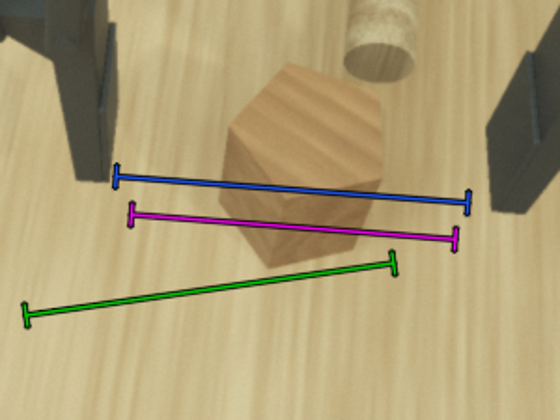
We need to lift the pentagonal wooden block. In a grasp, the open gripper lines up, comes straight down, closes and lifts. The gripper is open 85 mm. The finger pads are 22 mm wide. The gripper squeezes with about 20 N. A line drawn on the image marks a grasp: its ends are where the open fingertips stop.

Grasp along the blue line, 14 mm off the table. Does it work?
Yes.
